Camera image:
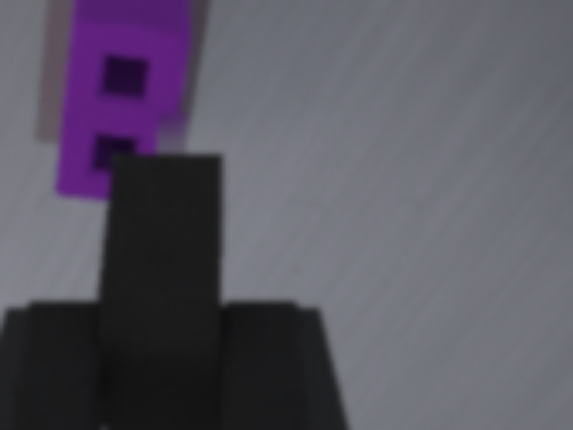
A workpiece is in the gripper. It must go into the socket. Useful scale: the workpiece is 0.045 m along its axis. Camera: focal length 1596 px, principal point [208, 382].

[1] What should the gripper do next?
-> Roll the workpiece 9° clockwise, as seen from its back end. Move the workpiece 7.2 mm to the left and 2.5 mm nearer to the camera. Then guide it straight in.

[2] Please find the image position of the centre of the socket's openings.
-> [120, 119]

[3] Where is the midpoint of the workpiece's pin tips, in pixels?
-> [173, 164]

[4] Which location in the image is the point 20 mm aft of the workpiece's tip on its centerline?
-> [168, 252]

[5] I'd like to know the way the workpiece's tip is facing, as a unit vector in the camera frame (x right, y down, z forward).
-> [0.01, -0.64, 0.77]

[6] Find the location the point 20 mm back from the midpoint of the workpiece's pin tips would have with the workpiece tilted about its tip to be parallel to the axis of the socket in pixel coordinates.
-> [174, 253]

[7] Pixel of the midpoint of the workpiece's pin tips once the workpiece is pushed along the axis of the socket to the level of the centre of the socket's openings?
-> [173, 136]
